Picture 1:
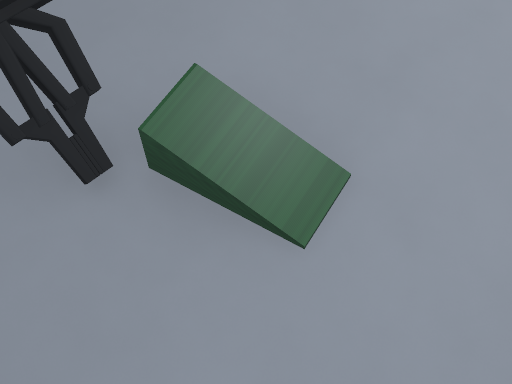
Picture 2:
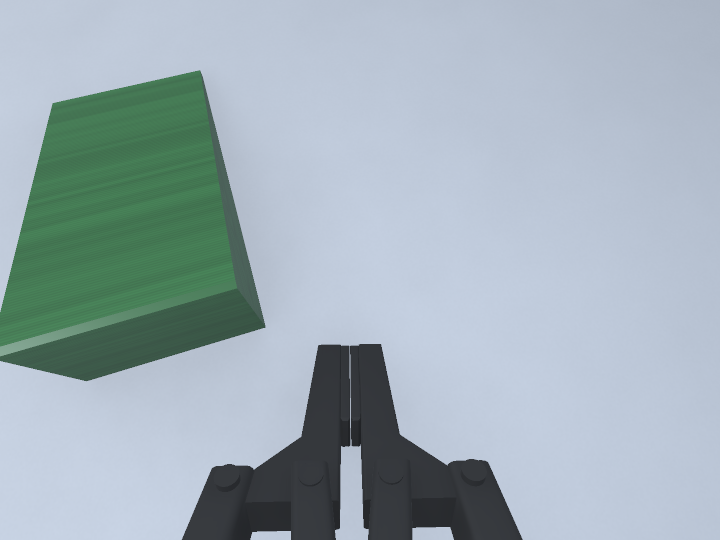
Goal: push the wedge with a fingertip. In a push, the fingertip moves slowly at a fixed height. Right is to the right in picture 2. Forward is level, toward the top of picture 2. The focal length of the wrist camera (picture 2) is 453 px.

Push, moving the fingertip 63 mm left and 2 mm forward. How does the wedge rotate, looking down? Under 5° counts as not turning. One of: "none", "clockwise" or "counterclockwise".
clockwise

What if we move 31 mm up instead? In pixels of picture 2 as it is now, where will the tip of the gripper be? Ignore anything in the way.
(349, 331)

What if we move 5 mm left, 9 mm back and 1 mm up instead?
(328, 392)

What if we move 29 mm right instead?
(461, 358)
